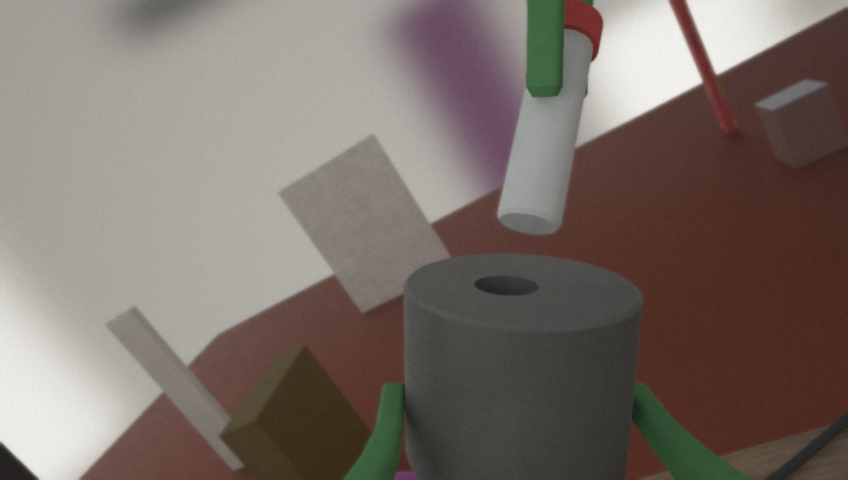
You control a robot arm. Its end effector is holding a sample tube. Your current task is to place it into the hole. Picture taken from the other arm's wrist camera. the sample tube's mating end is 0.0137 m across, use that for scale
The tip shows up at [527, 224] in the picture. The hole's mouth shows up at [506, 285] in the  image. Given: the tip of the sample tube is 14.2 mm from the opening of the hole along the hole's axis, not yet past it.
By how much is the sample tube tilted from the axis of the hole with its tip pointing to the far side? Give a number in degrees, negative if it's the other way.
-30
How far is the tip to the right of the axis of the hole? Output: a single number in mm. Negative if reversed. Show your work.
Tip at [527, 224], hole at [506, 285]
Gap along the axis ≈ 14.2 mm
Pushed straight in, it lands at [525, 287]
Its miss has a component of 18.9 px right
Scale that way ≈ 4.56 px/mm
Offset = 18.9 / 4.56 = 4.1 mm
Answer: 4.1
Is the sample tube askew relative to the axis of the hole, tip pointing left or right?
Left
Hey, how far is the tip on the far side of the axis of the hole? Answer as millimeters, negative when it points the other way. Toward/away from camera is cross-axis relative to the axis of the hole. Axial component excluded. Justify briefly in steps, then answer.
Tip at [527, 224], hole at [506, 285]
Gap along the axis ≈ 14.2 mm
Pushed straight in, it lands at [525, 287]
Its miss has a component of 1.5 px to the near side
Scale that way ≈ 1.4 px/mm
Offset = 1.5 / 1.4 = 1.1 mm
Answer: -1.1
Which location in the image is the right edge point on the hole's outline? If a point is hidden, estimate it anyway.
[538, 286]
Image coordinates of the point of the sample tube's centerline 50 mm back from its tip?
[566, 33]
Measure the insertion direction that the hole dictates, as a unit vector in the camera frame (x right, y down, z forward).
[0.00, 0.98, 0.22]
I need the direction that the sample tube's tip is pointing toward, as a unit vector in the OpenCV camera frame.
[-0.24, 0.93, -0.27]
